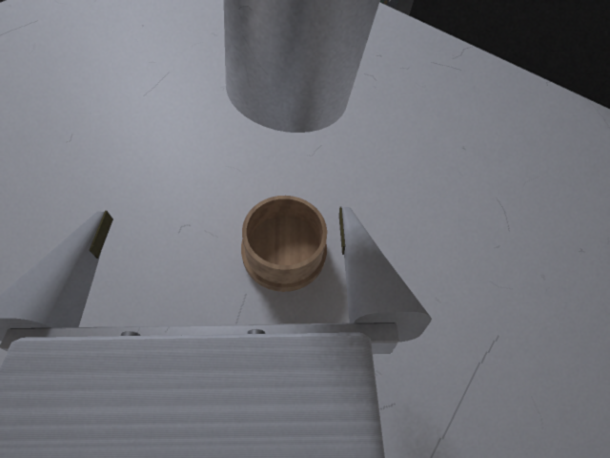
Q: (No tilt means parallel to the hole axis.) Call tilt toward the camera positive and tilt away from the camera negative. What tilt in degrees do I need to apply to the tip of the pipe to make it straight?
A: -2.6°

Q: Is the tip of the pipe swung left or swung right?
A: It's swung left.

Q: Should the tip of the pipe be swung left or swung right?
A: It should be swung right.

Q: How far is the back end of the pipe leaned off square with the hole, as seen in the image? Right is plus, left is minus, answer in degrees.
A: 5.6°
